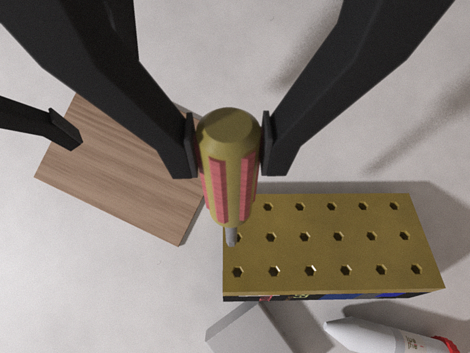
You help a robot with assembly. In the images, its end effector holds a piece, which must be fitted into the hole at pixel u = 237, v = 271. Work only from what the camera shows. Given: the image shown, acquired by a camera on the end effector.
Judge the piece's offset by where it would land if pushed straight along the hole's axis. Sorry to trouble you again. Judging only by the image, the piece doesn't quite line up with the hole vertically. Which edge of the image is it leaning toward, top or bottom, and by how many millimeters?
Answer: Top, 10.2 mm

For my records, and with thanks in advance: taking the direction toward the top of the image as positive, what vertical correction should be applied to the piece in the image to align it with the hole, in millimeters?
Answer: -10.2 mm

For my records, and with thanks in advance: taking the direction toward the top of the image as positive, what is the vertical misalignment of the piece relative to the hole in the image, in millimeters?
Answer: +10.2 mm

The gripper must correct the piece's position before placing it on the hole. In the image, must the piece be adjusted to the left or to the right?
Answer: To the right

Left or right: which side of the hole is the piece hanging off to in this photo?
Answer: left

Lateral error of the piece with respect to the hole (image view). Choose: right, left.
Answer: Left
